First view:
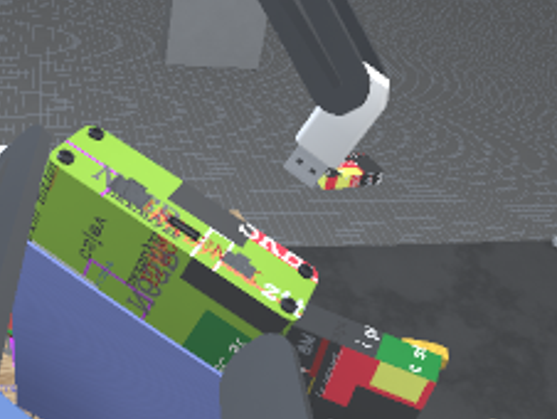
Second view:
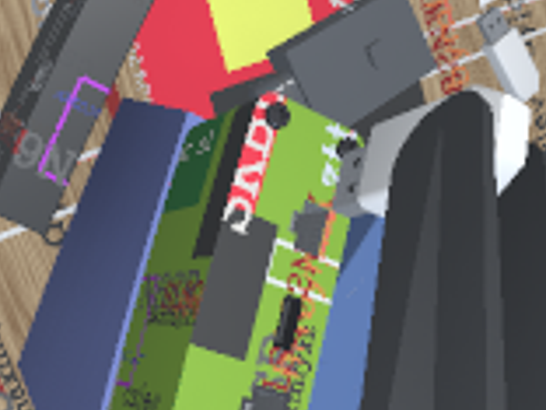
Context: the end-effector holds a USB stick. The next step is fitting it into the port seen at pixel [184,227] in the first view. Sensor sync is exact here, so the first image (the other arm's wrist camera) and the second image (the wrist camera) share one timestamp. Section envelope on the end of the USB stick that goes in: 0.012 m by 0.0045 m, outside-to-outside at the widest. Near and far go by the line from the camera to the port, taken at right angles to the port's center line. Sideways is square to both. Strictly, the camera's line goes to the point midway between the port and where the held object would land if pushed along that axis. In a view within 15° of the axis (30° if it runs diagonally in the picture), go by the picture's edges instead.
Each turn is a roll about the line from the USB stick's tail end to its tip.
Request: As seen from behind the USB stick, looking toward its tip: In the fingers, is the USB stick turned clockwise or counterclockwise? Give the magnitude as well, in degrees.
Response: Counterclockwise, 12.7°
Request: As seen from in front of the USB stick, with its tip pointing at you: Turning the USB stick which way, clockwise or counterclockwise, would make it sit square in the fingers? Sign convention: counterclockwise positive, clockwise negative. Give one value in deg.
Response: 12.7
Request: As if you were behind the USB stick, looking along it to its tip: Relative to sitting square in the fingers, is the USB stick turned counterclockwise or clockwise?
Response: Counterclockwise
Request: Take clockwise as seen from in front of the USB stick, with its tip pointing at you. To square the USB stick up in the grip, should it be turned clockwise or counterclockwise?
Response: Counterclockwise
